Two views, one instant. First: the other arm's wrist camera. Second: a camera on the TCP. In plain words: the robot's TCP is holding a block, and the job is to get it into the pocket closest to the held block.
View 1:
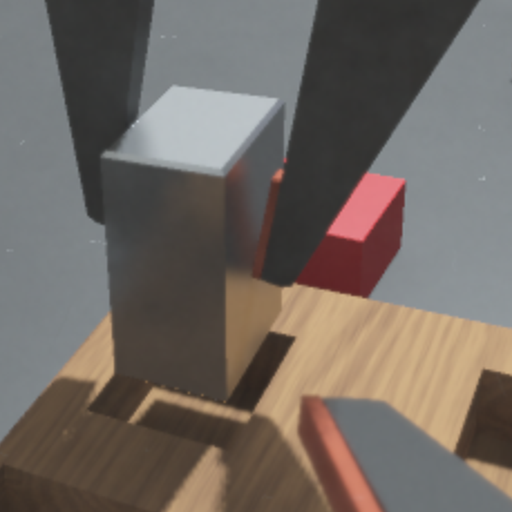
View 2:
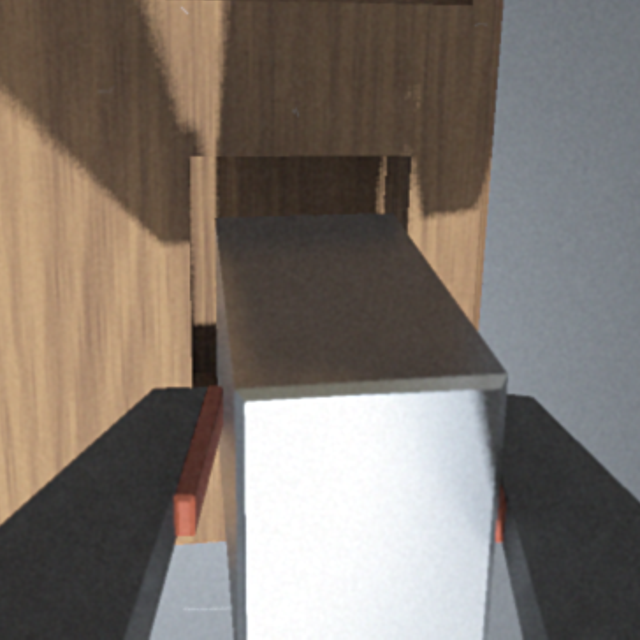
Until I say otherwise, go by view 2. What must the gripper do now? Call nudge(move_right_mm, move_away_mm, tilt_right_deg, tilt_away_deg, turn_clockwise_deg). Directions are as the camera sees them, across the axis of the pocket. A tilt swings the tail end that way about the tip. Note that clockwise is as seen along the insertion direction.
nudge(1.0, -3.3, 0, 0, 1)
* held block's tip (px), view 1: [200, 344]
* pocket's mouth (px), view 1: [194, 372]
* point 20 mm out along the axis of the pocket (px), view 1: [192, 296]
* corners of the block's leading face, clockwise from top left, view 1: [179, 295], [275, 315], [223, 401], [120, 374]
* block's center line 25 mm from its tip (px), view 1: [198, 246]
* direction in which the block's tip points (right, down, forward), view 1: [0.09, 0.88, 0.47]
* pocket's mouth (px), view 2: [299, 292]
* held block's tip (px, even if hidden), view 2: [303, 327]
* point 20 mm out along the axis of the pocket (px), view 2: [317, 348]
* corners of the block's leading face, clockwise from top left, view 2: [221, 222], [384, 217], [377, 423], [224, 433]
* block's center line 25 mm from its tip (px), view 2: [328, 409]
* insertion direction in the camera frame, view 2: [-0.18, -0.29, 0.94]
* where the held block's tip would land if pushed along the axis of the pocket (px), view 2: [299, 314]
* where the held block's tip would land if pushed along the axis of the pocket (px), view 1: [200, 363]

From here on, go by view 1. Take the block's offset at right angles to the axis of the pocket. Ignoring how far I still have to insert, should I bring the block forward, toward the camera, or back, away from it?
I should bring it forward.
